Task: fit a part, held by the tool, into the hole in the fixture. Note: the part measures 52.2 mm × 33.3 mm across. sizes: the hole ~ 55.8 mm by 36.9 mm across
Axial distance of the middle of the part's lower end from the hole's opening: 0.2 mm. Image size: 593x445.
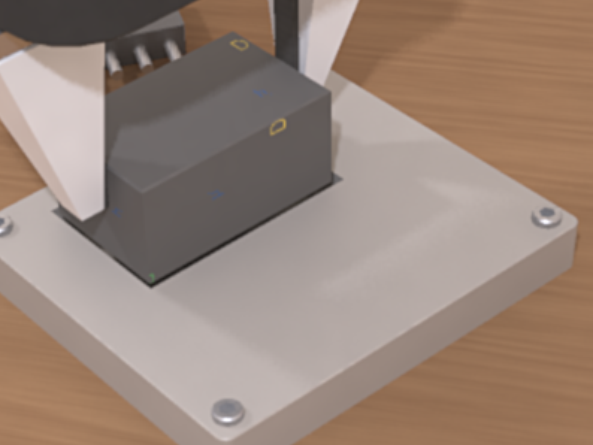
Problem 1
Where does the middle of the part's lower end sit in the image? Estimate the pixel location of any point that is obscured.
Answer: (195, 199)
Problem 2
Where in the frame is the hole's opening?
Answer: (197, 195)
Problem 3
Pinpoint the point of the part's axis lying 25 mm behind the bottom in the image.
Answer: (189, 107)
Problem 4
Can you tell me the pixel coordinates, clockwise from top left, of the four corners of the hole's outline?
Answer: (50, 210), (239, 110), (344, 179), (150, 289)
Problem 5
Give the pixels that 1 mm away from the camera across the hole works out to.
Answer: 2.7
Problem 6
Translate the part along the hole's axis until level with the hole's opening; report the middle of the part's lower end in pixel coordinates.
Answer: (195, 199)
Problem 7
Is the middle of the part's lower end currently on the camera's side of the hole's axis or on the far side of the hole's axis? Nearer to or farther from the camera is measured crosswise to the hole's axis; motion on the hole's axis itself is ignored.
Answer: Camera's side
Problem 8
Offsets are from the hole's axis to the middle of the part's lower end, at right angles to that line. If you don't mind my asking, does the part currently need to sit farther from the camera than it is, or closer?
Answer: farther
